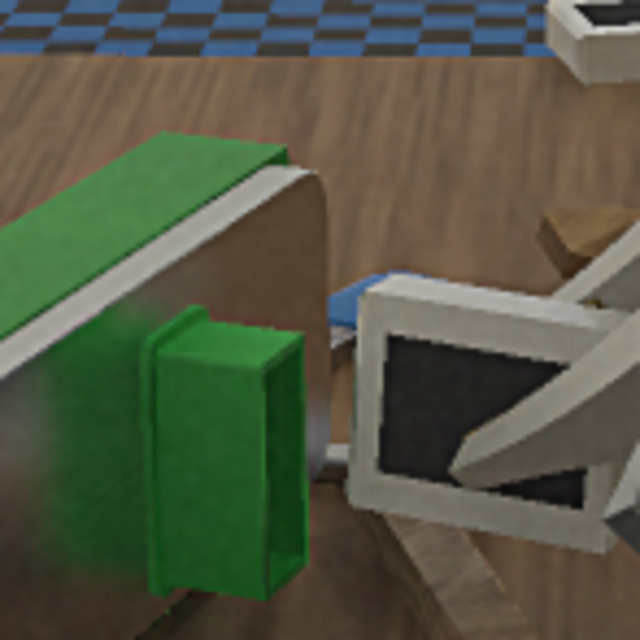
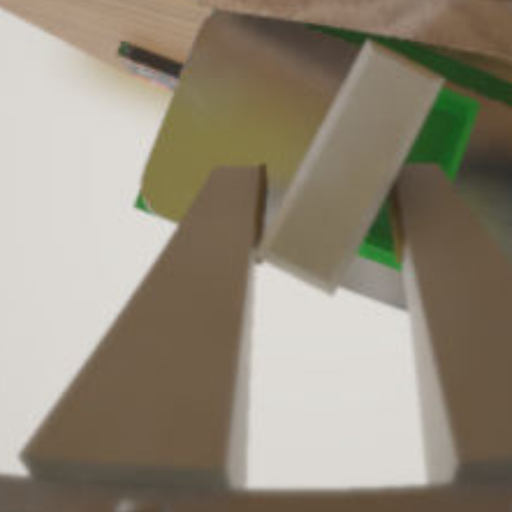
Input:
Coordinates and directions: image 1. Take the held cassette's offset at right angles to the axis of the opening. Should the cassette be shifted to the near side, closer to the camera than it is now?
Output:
Yes
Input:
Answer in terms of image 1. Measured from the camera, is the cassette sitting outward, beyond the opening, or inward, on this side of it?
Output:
Outward
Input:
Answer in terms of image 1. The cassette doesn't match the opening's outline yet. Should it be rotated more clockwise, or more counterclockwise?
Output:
It should be rotated more counterclockwise.
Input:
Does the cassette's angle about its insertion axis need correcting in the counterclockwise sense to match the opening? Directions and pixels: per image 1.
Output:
Yes.
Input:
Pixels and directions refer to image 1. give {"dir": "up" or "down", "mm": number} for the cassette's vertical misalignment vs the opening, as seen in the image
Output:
{"dir": "up", "mm": 12.9}
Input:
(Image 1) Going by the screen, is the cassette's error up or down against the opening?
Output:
The error is up on the screen.
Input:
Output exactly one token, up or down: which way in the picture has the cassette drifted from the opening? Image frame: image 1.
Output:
up
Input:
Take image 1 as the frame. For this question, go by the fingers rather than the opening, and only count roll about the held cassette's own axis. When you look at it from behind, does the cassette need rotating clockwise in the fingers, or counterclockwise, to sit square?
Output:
counterclockwise
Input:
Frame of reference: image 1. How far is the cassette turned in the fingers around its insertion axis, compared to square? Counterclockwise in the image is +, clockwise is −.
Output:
-28°
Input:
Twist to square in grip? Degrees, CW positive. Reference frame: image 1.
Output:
-28°
